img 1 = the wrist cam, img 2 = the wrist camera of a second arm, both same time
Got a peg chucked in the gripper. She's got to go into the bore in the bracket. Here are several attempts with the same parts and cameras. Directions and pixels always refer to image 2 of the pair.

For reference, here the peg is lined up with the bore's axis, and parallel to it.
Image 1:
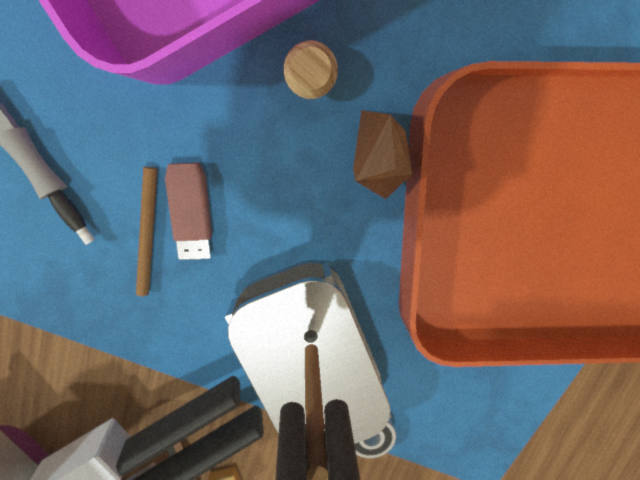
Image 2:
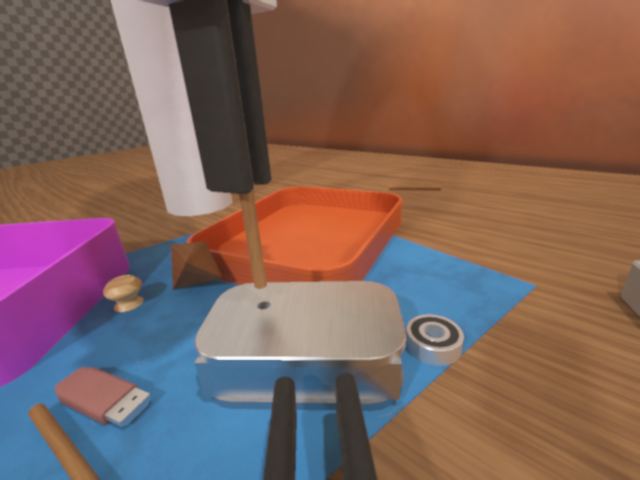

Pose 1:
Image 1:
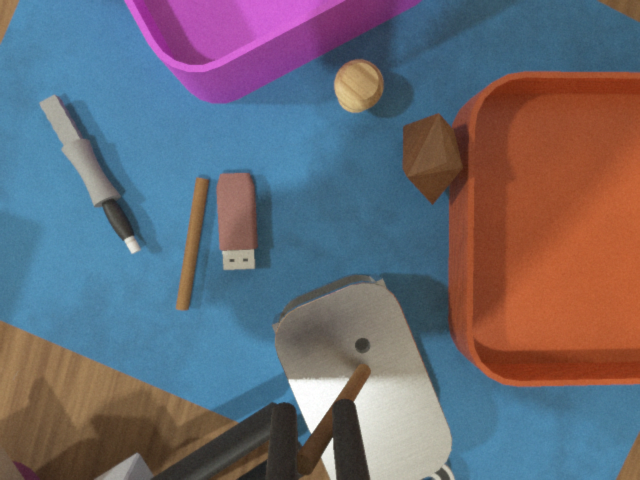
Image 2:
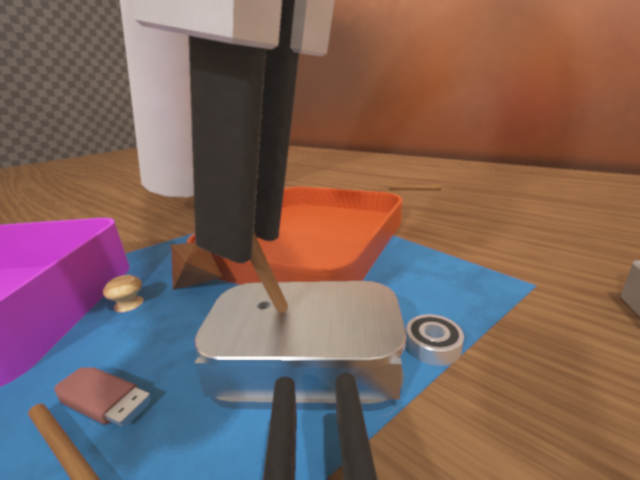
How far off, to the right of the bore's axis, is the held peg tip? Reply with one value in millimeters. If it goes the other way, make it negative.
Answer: 8.0

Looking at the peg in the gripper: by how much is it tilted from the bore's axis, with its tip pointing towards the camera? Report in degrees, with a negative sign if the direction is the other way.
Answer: -21

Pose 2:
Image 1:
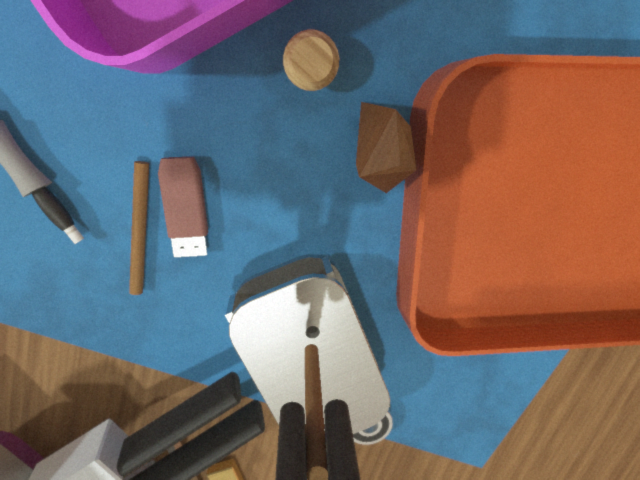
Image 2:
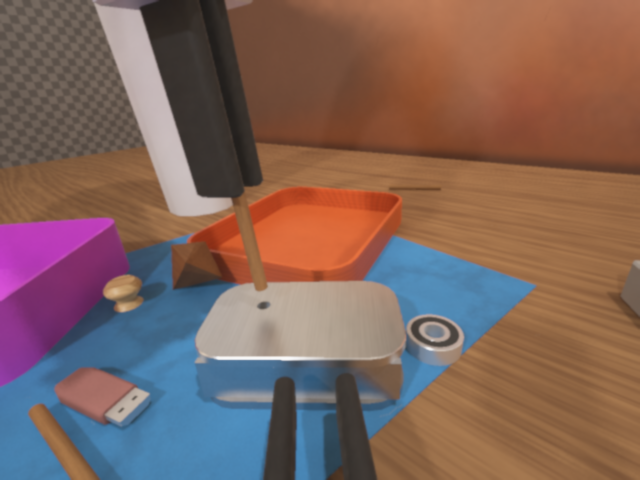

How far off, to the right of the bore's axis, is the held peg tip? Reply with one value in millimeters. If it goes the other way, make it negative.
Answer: 0.1

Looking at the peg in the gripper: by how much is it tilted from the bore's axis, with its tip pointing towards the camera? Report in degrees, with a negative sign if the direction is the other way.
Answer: -1
